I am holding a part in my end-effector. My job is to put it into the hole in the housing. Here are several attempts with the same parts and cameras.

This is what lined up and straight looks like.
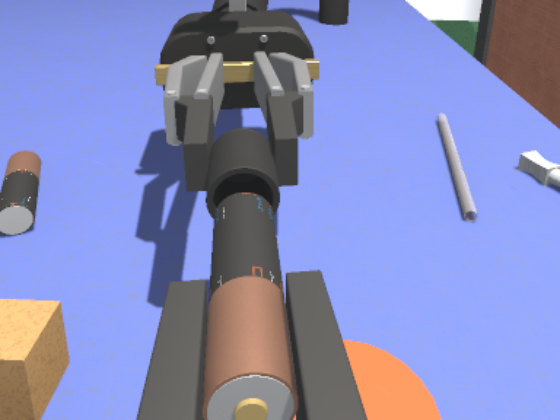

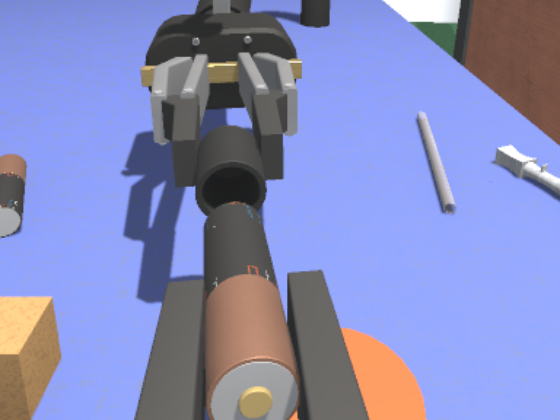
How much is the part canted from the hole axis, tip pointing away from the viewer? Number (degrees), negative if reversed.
+5
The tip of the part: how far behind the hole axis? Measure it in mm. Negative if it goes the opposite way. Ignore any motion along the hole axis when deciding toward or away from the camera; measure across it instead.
+2.7

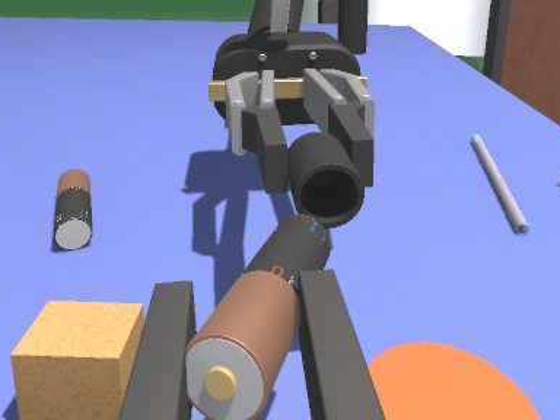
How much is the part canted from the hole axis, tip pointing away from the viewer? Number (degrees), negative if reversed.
+15
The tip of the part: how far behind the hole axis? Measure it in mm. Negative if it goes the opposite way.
+5.1

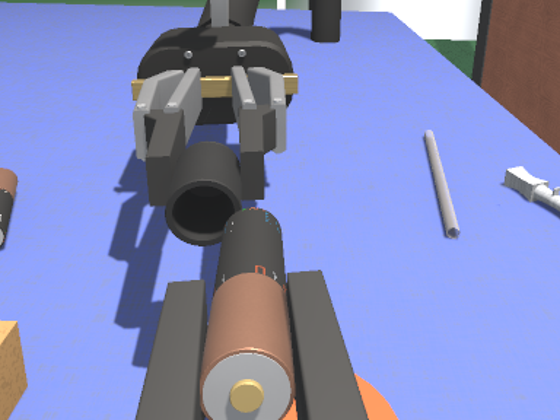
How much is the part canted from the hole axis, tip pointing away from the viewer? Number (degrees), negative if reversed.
+7
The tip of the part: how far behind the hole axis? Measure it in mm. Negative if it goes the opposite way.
+4.1

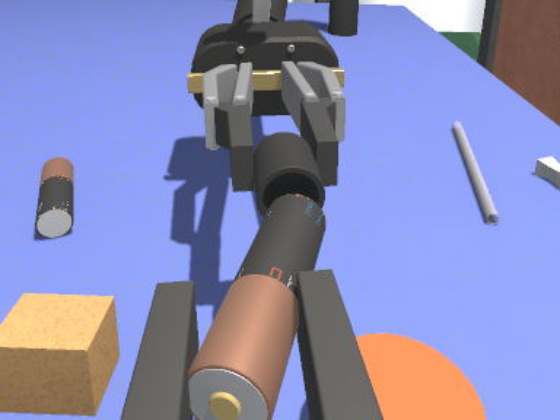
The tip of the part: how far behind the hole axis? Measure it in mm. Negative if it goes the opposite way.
-4.7

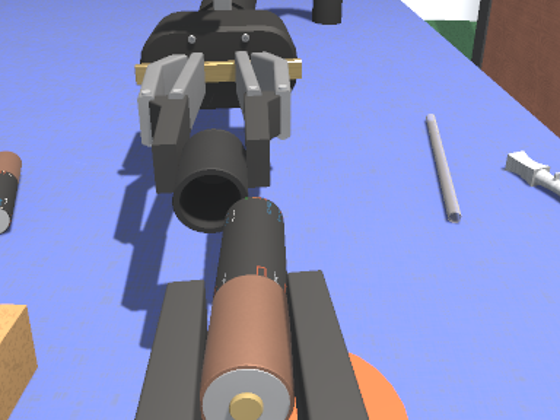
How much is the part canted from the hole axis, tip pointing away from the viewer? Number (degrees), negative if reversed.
+3
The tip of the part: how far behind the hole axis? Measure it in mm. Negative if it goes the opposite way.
+3.1
